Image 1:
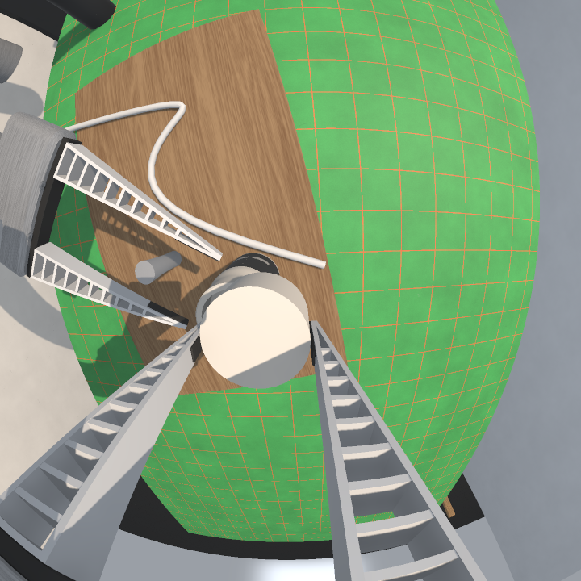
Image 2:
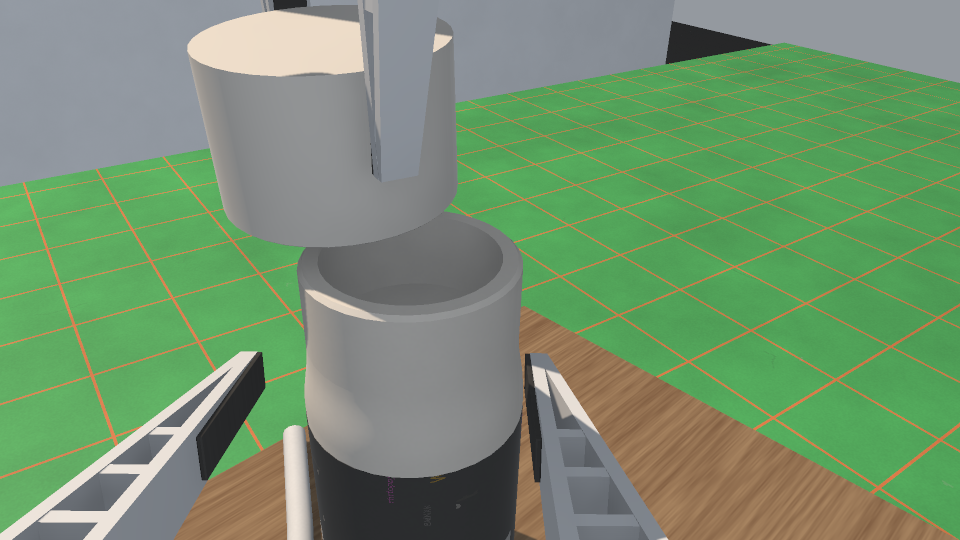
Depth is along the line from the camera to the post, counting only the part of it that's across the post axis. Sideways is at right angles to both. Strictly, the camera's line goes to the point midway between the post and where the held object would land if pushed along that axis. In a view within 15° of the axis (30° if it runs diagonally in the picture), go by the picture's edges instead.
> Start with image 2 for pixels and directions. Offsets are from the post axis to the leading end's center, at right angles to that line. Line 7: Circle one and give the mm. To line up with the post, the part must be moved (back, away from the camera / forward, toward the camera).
Forward, toward the camera, 15.6 mm

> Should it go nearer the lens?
Yes

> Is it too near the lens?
No

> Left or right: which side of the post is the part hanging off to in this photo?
left

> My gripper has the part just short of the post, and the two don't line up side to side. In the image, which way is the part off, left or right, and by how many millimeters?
Left, 12.7 mm

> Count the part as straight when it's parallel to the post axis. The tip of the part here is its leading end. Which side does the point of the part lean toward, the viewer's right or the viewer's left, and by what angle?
The viewer's right, 2.2°

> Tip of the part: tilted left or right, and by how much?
Right by 2.2°

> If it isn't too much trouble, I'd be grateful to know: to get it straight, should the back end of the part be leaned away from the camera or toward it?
Away
